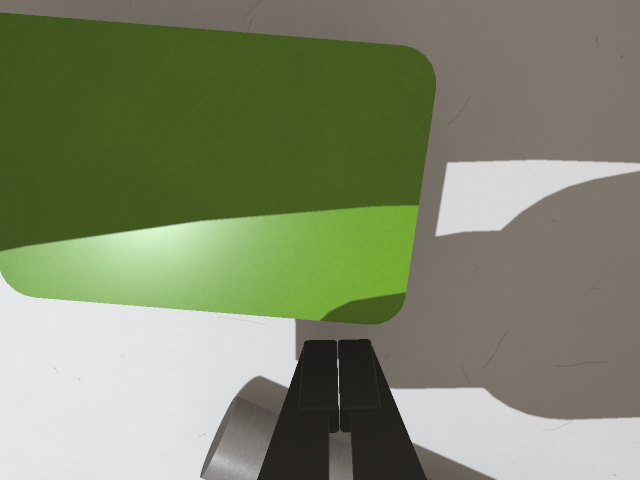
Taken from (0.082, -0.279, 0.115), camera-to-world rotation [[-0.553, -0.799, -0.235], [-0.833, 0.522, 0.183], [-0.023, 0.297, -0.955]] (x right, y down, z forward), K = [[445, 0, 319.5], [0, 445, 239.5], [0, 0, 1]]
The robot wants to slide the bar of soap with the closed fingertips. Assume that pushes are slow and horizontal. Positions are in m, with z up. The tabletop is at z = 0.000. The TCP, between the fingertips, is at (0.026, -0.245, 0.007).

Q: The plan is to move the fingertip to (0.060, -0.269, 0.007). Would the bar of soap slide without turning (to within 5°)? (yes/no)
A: no
